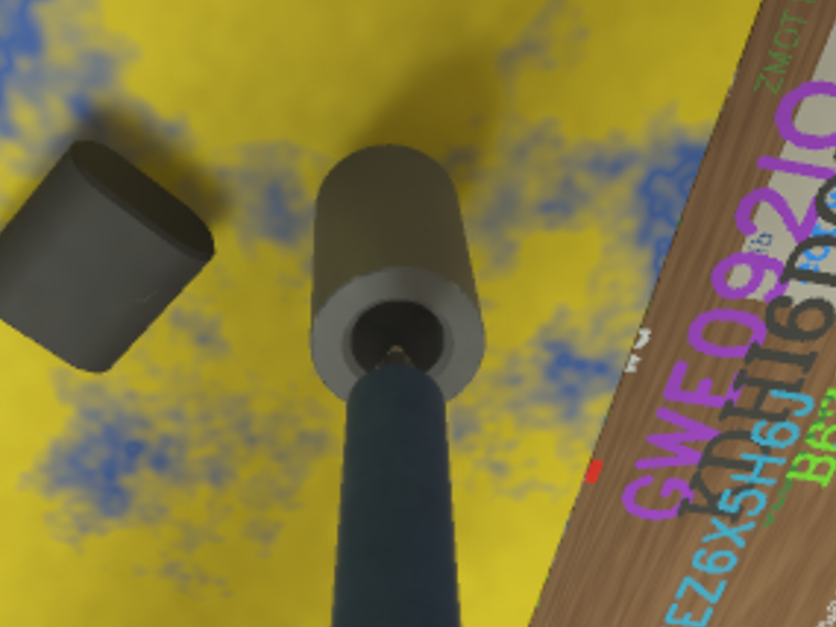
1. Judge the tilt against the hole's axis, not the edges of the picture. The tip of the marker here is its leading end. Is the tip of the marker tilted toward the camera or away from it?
away
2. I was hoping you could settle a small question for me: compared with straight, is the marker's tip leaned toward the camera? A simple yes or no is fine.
No
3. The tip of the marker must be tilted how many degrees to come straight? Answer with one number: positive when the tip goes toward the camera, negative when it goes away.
+4°
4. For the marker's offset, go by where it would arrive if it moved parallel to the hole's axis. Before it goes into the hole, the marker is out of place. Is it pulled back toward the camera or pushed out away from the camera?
Pulled back
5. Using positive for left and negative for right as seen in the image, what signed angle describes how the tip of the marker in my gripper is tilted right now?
-2°
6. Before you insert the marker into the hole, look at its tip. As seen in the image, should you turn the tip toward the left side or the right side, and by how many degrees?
The left side, 2 degrees
